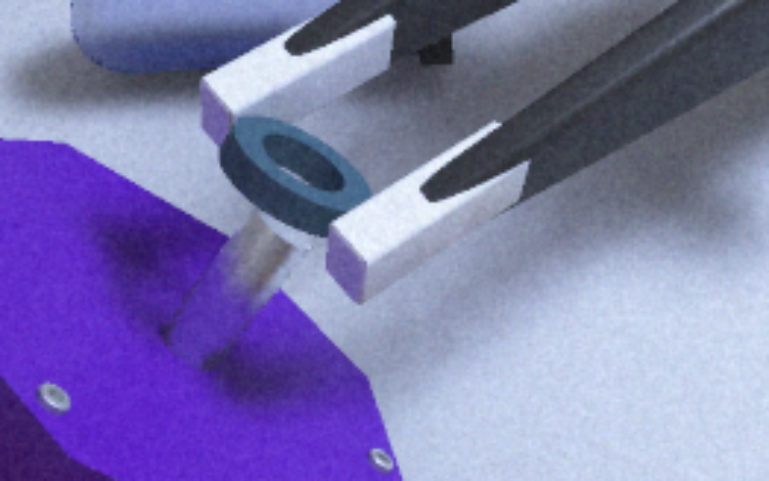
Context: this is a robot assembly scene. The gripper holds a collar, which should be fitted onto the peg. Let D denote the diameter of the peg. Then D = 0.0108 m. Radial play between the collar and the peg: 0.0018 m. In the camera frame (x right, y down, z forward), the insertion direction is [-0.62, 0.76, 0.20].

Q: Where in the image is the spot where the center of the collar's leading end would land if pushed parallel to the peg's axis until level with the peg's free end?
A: [269, 211]
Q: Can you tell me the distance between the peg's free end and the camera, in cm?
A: 21.7 cm
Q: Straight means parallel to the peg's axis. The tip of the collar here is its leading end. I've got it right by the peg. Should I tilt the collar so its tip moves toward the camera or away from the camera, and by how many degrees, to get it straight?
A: Tip toward the camera, 5.1°
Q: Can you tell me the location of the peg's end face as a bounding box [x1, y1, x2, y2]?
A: [255, 201, 312, 249]
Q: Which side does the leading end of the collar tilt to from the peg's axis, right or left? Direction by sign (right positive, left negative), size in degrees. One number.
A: 6.0
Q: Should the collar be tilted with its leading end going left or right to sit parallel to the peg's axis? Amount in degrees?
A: 6.0° left
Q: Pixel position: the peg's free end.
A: [284, 225]
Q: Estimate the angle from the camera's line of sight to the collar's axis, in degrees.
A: 67.3
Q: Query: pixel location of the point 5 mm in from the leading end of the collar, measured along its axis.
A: [302, 163]
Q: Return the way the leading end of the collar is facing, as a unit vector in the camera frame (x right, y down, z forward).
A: [-0.52, 0.80, 0.29]
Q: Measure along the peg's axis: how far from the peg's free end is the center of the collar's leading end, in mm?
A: 4.6 mm
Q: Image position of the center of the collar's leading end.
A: [287, 189]
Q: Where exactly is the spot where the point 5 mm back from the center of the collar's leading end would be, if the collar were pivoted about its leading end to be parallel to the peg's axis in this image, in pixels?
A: [306, 164]
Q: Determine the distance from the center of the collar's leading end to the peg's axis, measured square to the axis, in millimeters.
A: 3.1
